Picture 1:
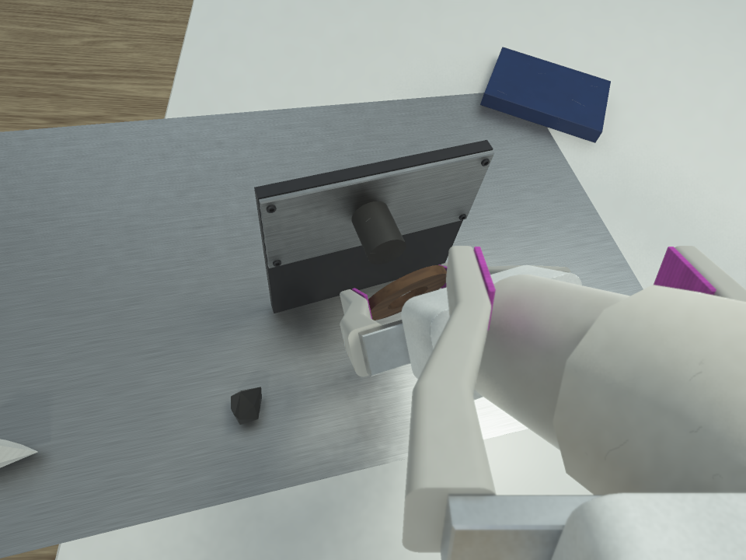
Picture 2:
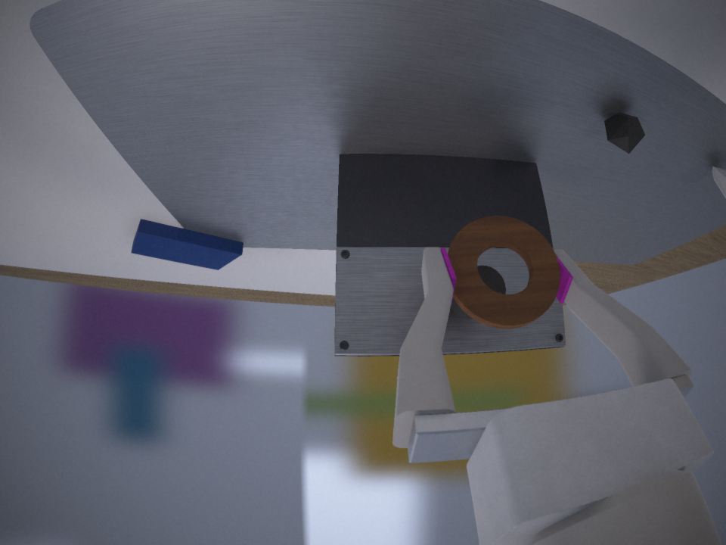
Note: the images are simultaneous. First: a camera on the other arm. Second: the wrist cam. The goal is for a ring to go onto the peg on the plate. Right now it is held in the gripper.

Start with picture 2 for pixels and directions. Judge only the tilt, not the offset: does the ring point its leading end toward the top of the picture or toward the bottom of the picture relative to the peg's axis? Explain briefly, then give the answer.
Leading end at (502, 272)
10 mm back along its center line: (507, 262)
If it were straight, that would be at (510, 266)
The difference has a component of 3.5 px toward the top of the picture
At about 2.26 px/mm, that's 3.5 / 2.26 = 1.5 mm
Its rear end leans asin(1.5 / 10) = 9° that way, so its leading end points toward the bottom of the picture
Final answer: Down

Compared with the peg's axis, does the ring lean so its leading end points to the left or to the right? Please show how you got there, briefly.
Leading end at (502, 272)
10 mm back along its center line: (507, 262)
If it were straight, that would be at (510, 266)
The difference has a component of 2.4 px to the left
At about 2.08 px/mm, that's 2.4 / 2.08 = 1.2 mm
Its rear end leans asin(1.2 / 10) = 7° that way, so its leading end points to the right
Final answer: Right

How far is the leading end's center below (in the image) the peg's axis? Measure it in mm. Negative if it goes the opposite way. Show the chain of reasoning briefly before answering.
Leading end at (502, 272), peg at (484, 287)
Gap along the axis ≈ 25.9 mm
Pushed straight on, it lands at (484, 285)
Its miss has a component of 2.8 px toward the top of the picture
Scale that way ≈ 1.88 px/mm
Offset = 2.8 / 1.88 = 1.5 mm
Final answer: -1.5
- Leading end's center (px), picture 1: (403, 289)
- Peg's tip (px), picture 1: (387, 252)
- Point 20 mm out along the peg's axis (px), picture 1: (400, 279)
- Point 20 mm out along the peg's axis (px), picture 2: (498, 278)
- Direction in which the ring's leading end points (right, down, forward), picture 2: [0.11, 0.41, 0.91]
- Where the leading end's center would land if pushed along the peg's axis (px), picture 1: (387, 253)

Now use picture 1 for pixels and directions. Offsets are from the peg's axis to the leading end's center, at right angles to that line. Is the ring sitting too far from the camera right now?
Yes

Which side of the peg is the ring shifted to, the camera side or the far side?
The far side, 1.4 mm.

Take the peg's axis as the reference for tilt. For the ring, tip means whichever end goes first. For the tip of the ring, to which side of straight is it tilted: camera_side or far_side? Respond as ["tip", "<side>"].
["tip", "camera_side"]
